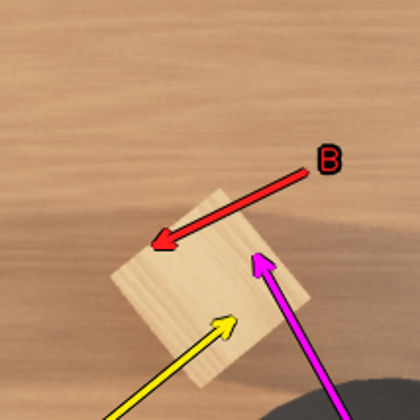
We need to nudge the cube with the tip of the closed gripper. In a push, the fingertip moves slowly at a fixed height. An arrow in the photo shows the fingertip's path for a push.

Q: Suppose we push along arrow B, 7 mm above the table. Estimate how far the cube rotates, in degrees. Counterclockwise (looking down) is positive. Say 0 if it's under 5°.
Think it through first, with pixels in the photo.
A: The push goes from (304, 172) to (156, 245).
In the photo, it goes mostly left.
The center of mass is at (202, 288).
The push's line passes above the center of mass.
Pushing left, above the center of mass, turns it counterclockwise.
Answer: 36
